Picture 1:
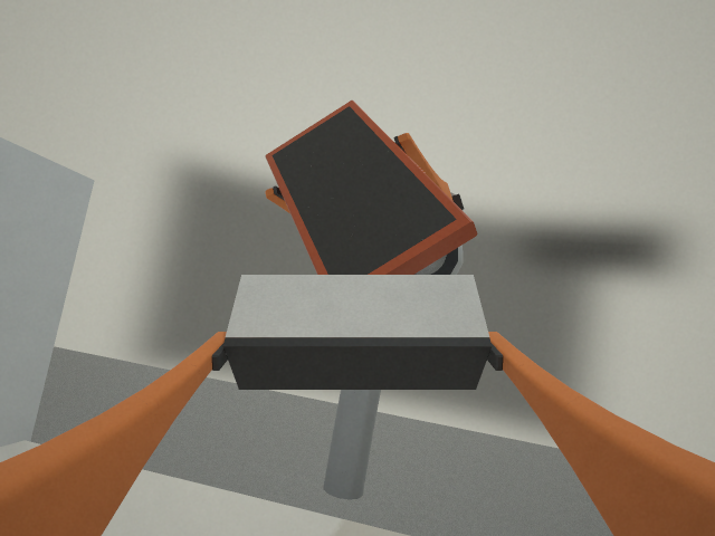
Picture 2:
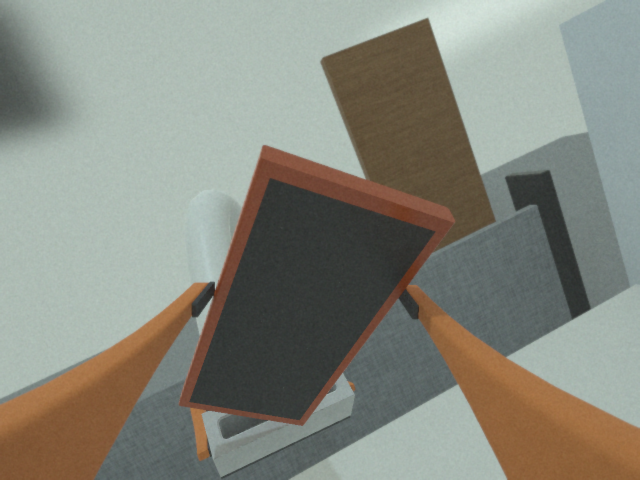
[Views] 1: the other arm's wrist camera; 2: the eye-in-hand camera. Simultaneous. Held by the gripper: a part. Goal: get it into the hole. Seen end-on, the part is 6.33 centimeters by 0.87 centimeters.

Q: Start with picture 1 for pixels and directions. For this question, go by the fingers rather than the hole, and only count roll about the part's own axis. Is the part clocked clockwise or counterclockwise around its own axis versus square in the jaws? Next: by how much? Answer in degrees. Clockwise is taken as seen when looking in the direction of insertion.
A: counterclockwise, 1 deg

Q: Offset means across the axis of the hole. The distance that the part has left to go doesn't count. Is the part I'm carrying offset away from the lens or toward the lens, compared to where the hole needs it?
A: It's offset away from the lens.

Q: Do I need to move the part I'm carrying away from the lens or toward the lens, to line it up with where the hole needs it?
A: I need to move it toward the lens.

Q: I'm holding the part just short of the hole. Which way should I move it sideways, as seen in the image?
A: Left.

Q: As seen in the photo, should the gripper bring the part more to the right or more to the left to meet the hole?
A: It should bring it more to the left.

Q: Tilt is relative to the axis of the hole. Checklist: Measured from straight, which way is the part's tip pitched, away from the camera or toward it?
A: The tip is pitched 3° toward the camera.

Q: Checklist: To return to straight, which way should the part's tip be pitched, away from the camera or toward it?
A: The tip should be pitched 3° away from the camera.

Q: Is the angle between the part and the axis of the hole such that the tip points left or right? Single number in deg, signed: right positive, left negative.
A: 20

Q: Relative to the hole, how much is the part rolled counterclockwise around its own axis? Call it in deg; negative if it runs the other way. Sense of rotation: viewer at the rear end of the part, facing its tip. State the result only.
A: -25
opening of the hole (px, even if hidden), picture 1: (357, 297)
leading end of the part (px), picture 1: (405, 271)
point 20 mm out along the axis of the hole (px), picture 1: (357, 259)
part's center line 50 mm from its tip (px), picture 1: (361, 205)
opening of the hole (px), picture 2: (280, 403)
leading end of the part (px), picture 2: (244, 407)
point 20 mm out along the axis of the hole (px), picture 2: (278, 386)
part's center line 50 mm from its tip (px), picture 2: (275, 350)
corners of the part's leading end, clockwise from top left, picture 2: (182, 388), (304, 409), (304, 426), (177, 405)
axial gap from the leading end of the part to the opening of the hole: 15 mm
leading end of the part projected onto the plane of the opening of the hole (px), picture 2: (247, 420)
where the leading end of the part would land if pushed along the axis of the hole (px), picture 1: (408, 299)
